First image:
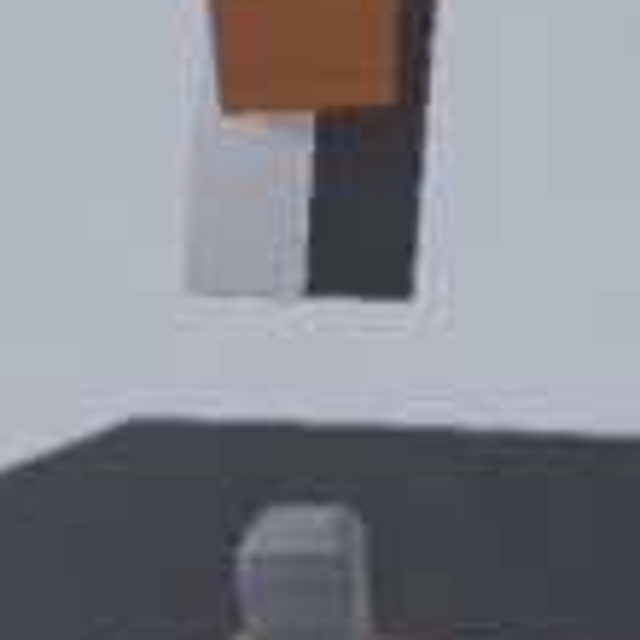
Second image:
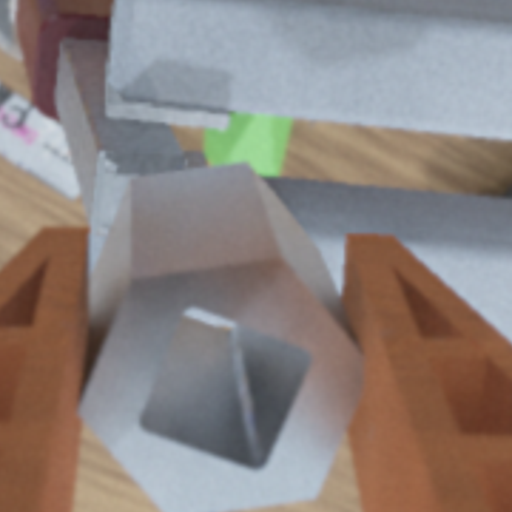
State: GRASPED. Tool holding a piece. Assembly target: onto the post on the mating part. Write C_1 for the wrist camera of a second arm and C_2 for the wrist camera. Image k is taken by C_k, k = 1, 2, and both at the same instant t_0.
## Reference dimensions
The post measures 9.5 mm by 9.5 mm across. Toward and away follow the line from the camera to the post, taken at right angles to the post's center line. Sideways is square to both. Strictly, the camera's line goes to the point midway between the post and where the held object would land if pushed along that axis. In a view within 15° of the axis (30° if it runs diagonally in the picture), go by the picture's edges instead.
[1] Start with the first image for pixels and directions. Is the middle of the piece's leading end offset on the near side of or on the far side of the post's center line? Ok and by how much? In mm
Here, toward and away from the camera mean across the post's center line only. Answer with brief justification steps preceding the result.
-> The first image: leading end at (295, 294), post at (299, 515)
The second image: leading end at (203, 265), post at (141, 202)
Let g be the gap along the axis, d the offset away from the first image's camera, and s the offset to the right in the first image
s ≈ 1.0 mm
In the first image it looks 18.3 mm out along the axis: 0.96 g + 0.29 d = 18.3
In the second image it looks 3.2 mm across the axis (right is positive): -0.97 d + 0.23 s = 3.2
Solving: g = 20.0 mm, d = -3.1 mm
So: 3.1 mm to the near side
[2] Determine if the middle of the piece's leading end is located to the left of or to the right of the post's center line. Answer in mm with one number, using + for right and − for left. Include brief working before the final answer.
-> Leading end at (295, 294), post at (299, 515)
Gap along the axis ≈ 20.0 mm
Pushed straight on, it lands at (311, 524)
Its miss has a component of 11.2 px right
Scale that way ≈ 11.54 px/mm
Offset = 11.2 / 11.54 = 1.0 mm
So: 1.0
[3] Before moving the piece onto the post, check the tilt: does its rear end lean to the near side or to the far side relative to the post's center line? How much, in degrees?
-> 7° to the far side
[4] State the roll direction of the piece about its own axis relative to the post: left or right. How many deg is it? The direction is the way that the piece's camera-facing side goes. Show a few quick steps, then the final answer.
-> Across its leading end, its midline runs from (191, 288) to (406, 301)
Matched to the post, that would run from (179, 289) to (415, 300)
So it's rolled about 15° left
So: 15° left
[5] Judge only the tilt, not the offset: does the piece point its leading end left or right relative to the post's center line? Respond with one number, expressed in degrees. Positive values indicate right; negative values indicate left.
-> -7
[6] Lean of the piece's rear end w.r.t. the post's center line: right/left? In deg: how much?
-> 7° right
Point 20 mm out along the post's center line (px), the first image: (284, 289)
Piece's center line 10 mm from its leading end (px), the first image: (303, 173)
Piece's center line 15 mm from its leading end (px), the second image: (213, 322)
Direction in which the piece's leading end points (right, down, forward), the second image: [-0.02, -0.20, 0.98]
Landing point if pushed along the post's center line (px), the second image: (169, 189)
